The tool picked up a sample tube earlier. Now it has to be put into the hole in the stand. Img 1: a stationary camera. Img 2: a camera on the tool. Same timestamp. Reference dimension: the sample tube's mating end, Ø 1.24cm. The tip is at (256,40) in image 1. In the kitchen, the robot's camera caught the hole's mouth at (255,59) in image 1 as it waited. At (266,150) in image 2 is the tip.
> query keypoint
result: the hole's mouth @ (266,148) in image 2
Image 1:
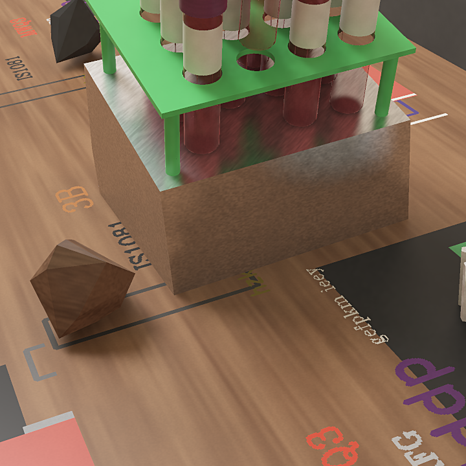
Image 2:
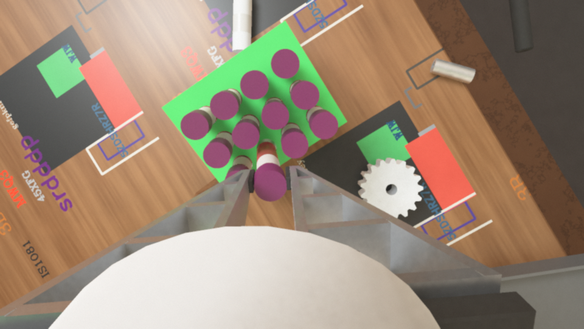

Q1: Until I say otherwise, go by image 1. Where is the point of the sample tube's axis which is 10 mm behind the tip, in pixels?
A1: (259,14)
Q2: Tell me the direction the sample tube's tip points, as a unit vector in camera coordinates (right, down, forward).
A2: [-0.07, 0.70, 0.71]
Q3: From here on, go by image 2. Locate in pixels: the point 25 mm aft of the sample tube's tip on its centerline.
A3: (267,161)
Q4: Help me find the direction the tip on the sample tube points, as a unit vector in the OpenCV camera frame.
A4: [-0.10, -0.27, 0.96]
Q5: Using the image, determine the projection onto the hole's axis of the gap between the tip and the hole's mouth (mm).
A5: 7.2
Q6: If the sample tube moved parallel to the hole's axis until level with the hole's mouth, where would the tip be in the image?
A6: (266,148)
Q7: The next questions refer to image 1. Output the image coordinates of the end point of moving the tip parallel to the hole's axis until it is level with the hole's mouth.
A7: (255,59)
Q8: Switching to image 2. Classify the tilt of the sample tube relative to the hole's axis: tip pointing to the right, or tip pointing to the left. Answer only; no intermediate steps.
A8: Left
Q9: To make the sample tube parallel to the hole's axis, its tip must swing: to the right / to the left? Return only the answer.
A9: Right
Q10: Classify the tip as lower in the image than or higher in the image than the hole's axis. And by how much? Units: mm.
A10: 0.3 mm higher
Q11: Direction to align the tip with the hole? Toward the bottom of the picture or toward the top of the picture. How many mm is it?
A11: 0.3 mm down
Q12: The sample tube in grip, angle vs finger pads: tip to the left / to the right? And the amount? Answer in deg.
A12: 4° left
